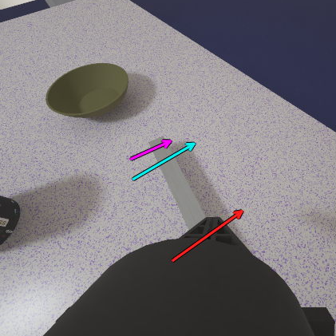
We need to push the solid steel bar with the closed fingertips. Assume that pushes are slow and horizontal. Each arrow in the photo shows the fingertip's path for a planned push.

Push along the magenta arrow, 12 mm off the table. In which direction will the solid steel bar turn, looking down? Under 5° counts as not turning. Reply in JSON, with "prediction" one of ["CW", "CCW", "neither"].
{"prediction": "CW"}
